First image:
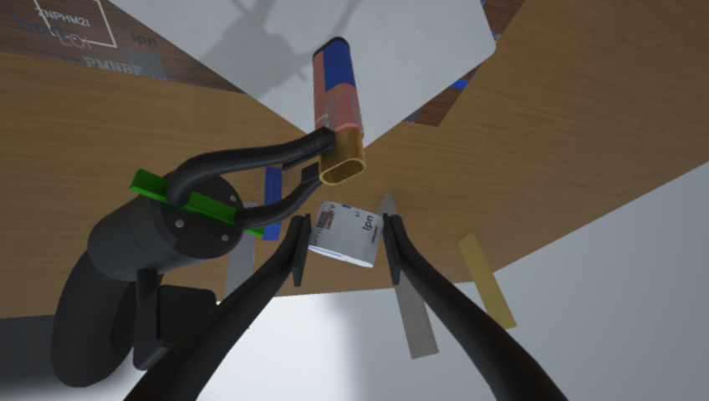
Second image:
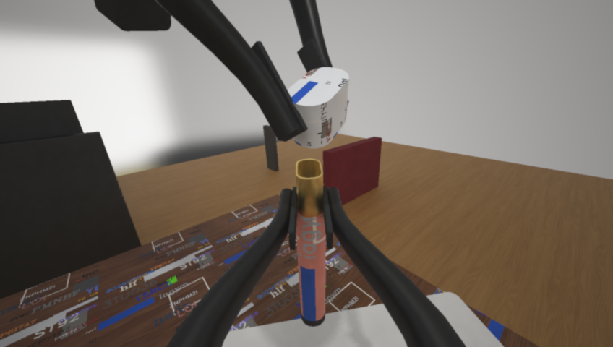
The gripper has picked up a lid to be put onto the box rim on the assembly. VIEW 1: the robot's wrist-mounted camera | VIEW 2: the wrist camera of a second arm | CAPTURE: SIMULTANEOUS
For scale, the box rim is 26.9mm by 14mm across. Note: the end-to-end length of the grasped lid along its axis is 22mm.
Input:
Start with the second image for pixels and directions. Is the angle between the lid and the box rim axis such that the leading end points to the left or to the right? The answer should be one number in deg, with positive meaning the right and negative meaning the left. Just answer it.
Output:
2

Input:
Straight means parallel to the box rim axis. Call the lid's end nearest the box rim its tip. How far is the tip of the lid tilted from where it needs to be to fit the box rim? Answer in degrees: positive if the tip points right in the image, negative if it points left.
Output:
+2°

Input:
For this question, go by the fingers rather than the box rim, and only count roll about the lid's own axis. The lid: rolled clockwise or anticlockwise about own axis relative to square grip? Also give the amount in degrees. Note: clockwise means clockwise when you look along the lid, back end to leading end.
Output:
Anticlockwise, 1°

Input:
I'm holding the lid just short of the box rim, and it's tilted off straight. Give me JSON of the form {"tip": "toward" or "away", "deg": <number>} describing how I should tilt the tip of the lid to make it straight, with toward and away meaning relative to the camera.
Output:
{"tip": "toward", "deg": 24}

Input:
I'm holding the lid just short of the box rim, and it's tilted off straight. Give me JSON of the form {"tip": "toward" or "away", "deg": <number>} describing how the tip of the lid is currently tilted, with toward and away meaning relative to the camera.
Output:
{"tip": "away", "deg": 24}

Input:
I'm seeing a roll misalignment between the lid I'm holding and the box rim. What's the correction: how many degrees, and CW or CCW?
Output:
34° CCW

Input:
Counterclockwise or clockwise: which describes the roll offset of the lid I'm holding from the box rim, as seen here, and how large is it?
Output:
Clockwise, 34°.
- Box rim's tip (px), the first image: (342, 172)
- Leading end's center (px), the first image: (352, 213)
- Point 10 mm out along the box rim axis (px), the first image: (344, 187)
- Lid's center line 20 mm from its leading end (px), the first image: (340, 251)
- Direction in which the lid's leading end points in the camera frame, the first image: [0.28, -0.89, 0.36]
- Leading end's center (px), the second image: (320, 126)
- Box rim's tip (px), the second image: (308, 167)
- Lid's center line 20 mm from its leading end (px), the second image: (318, 89)
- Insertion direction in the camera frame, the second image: [0.03, 0.91, 0.42]
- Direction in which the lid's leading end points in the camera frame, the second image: [0.07, 0.65, 0.75]
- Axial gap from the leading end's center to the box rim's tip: 22.3 mm
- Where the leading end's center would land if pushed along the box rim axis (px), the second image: (320, 167)
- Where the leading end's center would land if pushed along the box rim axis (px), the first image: (348, 177)
